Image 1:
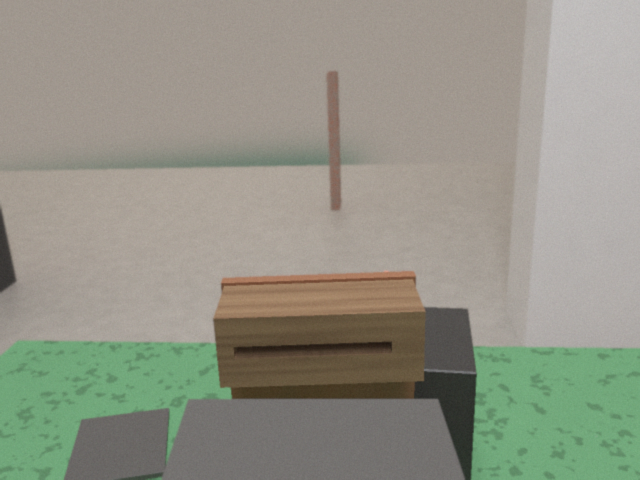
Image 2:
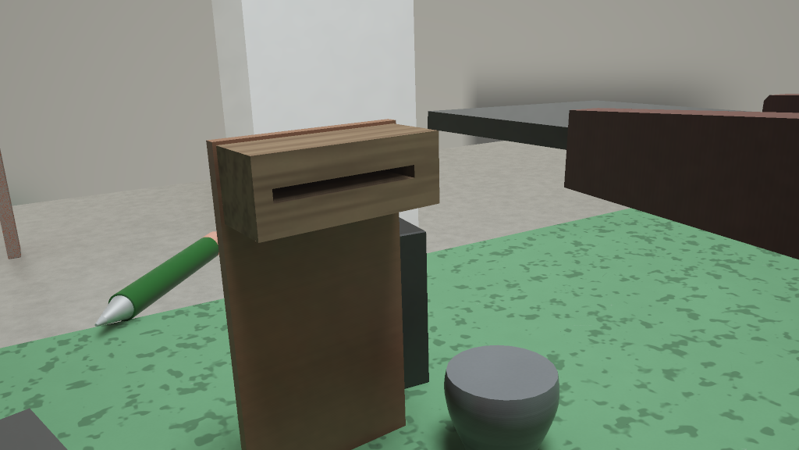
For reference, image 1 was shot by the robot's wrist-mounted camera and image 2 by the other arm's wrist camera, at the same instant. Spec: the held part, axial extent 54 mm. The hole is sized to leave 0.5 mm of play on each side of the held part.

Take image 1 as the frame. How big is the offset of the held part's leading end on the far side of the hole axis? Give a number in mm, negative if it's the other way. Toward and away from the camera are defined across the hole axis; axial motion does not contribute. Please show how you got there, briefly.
Image 1: leading end at (313, 405), hole at (312, 350)
Image 2: leading end at (519, 113), hole at (348, 183)
Let g be the gap along the axis, d the offset away from image 1's camera, and s the offset to the right in image 1
s ≈ 0.1 mm
In image 1 it looks 10.4 mm out along the axis: 0.49 g + 0.87 d = 10.4
In image 2 it looks -23.5 mm across the axis (down is positive): 0.93 d - 0.36 s = -23.5
Solving: g = 66.0 mm, d = -25.2 mm
So: -25.2
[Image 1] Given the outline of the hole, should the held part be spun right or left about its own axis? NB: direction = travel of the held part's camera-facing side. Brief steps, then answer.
Across its leading end, its midline runs from (188, 405) to (437, 405)
Matched to the hole, that would run from (189, 409) to (437, 401)
So it's rolled about 2° right
So: left
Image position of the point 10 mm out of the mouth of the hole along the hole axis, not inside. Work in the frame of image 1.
(312, 367)
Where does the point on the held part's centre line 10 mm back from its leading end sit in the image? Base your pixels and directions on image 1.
(313, 438)
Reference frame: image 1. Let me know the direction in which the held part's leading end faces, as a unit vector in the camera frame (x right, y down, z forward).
[0.00, -0.33, 0.95]
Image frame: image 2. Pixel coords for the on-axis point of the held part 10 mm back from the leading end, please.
(557, 117)
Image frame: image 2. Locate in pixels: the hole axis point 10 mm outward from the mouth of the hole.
(367, 188)
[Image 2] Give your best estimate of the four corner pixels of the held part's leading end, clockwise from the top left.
(427, 111), (594, 100), (593, 114), (426, 128)
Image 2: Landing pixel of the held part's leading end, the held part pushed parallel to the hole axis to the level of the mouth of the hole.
(347, 95)
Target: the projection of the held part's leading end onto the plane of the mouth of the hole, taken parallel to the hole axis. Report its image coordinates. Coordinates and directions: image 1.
(313, 273)
